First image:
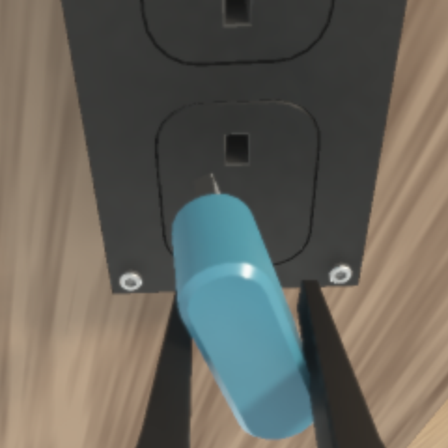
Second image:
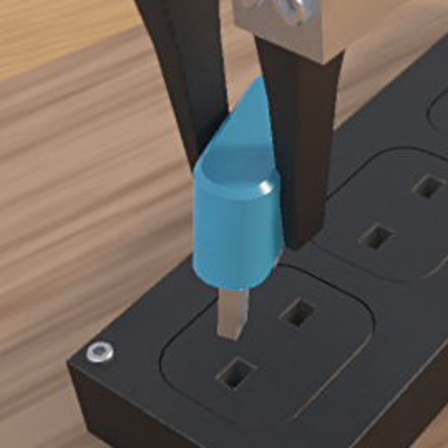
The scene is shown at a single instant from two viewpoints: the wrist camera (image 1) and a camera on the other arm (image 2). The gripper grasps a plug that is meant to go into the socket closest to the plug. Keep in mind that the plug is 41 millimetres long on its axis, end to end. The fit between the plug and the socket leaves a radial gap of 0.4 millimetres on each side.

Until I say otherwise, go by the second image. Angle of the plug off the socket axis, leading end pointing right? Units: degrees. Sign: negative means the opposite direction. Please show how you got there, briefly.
Leading end at (251, 293)
30 mm back along its center line: (258, 176)
If it were straight, that would be at (240, 179)
The difference has a component of 18.6 px right
At about 5.37 px/mm, that's 18.6 / 5.37 = 3.5 mm
Its tail end leans asin(3.5 / 30) = 7° that way, so its leading end points left
=> -7
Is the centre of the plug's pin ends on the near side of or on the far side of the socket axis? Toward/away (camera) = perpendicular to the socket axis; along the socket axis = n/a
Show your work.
The second image: leading end at (251, 293), socket at (267, 341)
The first image: leading end at (226, 230), socket at (237, 192)
Let g be the gap along the axis, d the offset away from the second image's camera, and s the offset to the right in the second image
s ≈ -2.7 mm
In the second image it looks 10.2 mm out along the axis: 0.67 g + 0.74 d + 0.01 s = 10.2
In the first image it looks 7.7 mm out along the axis: 0.55 g - 0.66 d - 0.51 s = 7.7
Solving: g = 13.5 mm, d = 1.6 mm
=> Far side
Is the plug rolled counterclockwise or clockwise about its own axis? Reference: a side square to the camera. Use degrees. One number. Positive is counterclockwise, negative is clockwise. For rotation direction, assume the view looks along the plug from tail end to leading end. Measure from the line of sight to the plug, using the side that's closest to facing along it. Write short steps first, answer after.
Across its leading end, its midline runs from (242, 291) to (260, 296)
Square to the camera, that would run from (241, 293) to (260, 294)
So it's rolled about 18° clockwise
=> -18
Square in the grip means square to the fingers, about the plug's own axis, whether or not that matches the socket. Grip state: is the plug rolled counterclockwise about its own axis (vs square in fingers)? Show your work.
Across its leading end, its midline runs from (242, 291) to (260, 296)
Square in the fingers, that would run from (244, 289) to (258, 298)
So it's rolled about 22° counterclockwise
=> Yes
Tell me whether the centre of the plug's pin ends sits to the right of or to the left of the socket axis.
Left
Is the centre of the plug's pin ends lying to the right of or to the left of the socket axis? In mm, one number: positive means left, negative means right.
+2.7
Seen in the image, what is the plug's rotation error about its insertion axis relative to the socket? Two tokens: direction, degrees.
anticlockwise 19
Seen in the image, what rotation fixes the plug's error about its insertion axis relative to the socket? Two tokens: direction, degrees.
clockwise 19
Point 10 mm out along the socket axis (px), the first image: (239, 218)
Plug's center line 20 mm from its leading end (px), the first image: (238, 286)
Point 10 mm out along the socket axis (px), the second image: (265, 309)
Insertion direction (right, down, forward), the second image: [0.06, 0.61, 0.79]
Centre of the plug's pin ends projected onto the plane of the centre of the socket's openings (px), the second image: (255, 337)
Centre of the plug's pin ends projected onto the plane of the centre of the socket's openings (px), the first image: (223, 195)
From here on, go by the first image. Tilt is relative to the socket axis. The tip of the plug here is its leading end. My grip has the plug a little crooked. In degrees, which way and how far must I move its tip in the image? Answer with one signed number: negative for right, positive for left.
-5°
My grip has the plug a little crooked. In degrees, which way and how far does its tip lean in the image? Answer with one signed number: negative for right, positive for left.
5°
